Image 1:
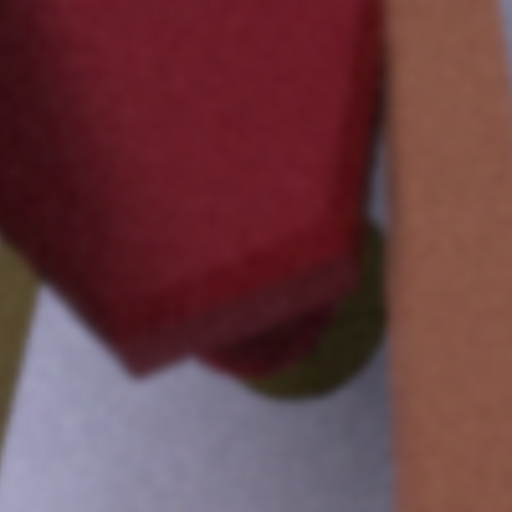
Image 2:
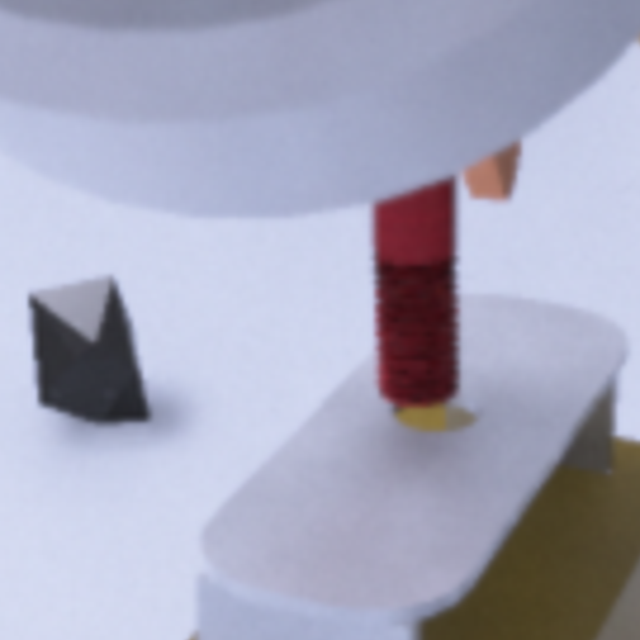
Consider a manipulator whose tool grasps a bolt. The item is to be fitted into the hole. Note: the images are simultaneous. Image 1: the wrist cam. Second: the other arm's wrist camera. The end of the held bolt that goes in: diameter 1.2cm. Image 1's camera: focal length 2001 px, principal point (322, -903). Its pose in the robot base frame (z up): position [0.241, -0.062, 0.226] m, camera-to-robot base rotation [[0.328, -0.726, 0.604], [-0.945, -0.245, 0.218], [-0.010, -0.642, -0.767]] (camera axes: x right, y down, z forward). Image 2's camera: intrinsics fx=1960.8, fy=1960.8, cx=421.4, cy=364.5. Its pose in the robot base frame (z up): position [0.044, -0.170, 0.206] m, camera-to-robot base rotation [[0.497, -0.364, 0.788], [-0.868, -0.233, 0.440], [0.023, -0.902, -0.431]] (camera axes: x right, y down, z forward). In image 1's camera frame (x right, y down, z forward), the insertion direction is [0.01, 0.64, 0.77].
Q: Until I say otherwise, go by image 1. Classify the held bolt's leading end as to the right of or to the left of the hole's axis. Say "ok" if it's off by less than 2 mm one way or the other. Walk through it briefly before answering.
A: Tip at (251, 273), hole at (294, 284)
Gap along the axis ≈ 2.8 mm
Pushed straight in, it lands at (253, 281)
Its miss has a component of 41.4 px left
Scale that way ≈ 15.62 px/mm
Offset = 41.4 / 15.62 = 2.7 mm
Final answer: left
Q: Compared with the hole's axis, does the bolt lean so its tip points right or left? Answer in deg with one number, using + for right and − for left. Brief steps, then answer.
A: Tip at (251, 273)
30 mm back along its center line: (203, 160)
If it were straight, that would be at (230, 161)
The difference has a component of 26.6 px left
At about 19.41 px/mm, that's 26.6 / 19.41 = 1.4 mm
Its rear end leans asin(1.4 / 30) = 3° that way, so its tip points right
Final answer: +3
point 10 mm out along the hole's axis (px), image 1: (291, 252)
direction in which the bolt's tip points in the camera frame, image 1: [0.06, 0.64, 0.76]
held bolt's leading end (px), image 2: (418, 391)
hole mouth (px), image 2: (436, 411)
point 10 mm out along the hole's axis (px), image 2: (438, 347)
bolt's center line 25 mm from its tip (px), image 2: (414, 226)
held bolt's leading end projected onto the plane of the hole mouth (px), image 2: (418, 408)
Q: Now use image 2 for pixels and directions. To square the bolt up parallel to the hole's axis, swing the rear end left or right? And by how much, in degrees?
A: right, 3 deg
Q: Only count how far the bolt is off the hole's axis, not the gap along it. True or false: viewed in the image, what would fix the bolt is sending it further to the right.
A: True
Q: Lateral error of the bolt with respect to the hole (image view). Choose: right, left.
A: Left
